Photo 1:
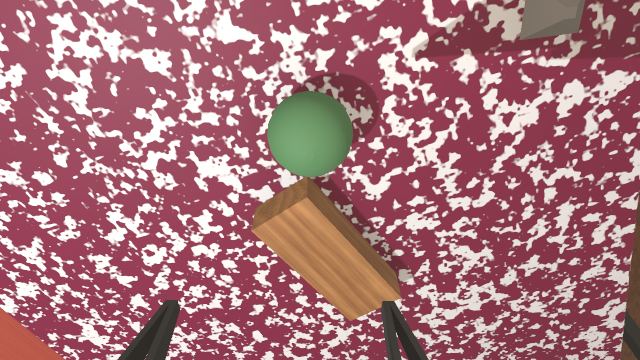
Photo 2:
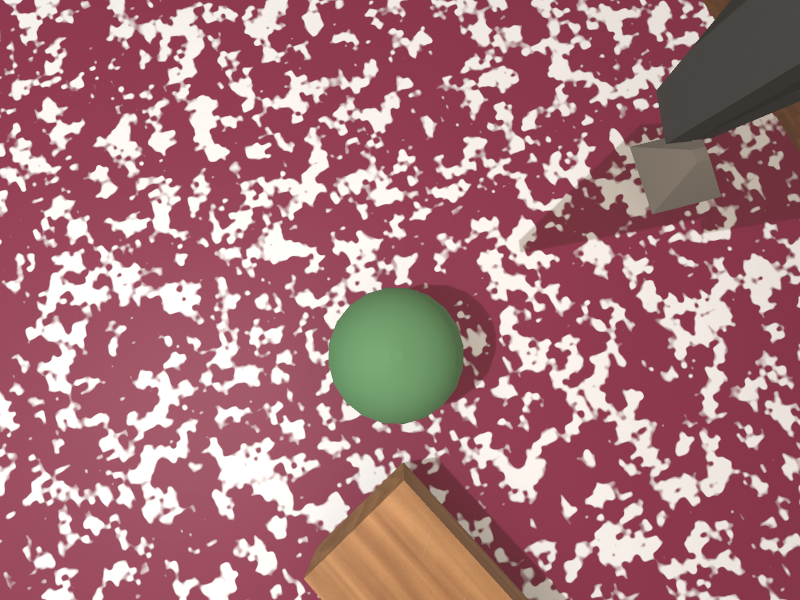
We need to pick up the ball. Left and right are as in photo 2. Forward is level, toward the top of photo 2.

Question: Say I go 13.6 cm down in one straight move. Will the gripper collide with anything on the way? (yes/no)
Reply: no
